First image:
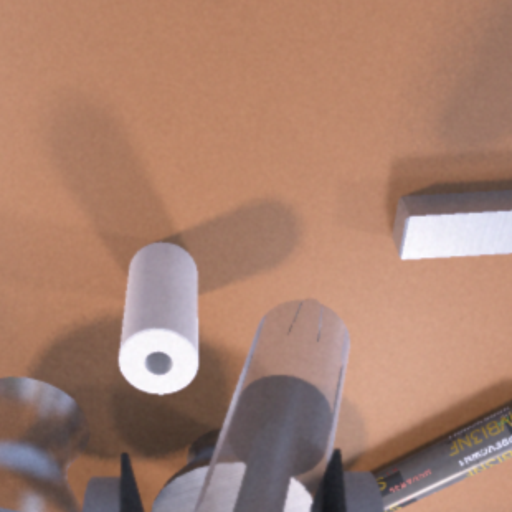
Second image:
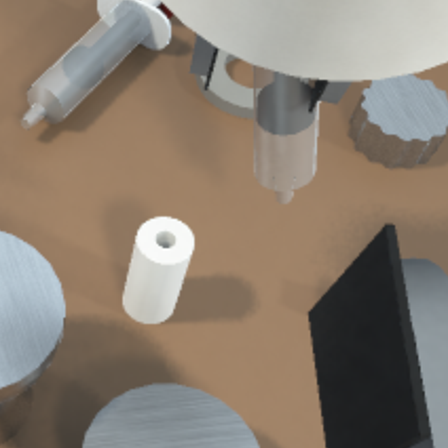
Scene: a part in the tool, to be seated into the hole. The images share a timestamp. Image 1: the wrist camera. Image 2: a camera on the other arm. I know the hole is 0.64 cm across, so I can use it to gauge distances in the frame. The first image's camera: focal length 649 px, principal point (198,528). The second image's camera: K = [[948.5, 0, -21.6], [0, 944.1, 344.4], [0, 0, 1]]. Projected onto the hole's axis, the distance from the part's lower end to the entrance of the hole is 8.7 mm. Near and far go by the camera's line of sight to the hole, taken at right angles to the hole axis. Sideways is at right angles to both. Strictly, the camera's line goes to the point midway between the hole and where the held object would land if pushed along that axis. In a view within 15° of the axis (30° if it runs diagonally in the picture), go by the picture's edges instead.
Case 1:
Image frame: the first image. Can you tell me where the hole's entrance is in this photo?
(158,363)
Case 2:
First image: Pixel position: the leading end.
(310,309)
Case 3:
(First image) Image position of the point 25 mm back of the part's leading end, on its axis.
(290,388)
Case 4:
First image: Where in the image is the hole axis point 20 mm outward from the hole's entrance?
(155,426)
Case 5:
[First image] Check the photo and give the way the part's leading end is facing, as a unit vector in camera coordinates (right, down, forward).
[0.24, -0.73, 0.64]
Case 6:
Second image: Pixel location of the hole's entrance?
(165,239)
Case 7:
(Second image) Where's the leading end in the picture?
(283,198)
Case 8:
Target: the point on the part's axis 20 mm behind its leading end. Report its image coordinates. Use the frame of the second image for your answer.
(285,148)
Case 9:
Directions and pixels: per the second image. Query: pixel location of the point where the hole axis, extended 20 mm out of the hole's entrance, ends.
(177,198)
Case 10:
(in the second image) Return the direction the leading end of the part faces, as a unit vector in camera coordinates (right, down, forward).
[0.24, 0.57, 0.79]
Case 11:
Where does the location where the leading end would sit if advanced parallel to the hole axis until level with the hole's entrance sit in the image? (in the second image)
(276,216)
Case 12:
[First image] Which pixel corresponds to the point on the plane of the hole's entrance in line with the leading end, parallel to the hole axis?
(305,284)
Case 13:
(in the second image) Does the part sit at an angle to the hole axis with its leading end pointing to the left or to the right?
Right
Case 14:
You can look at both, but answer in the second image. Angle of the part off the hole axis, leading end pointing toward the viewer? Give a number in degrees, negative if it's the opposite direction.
+2
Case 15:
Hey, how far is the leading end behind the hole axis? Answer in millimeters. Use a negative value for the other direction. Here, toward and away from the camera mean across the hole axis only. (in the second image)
+21
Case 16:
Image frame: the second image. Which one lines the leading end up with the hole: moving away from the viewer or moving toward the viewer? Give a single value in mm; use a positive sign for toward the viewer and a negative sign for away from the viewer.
+21
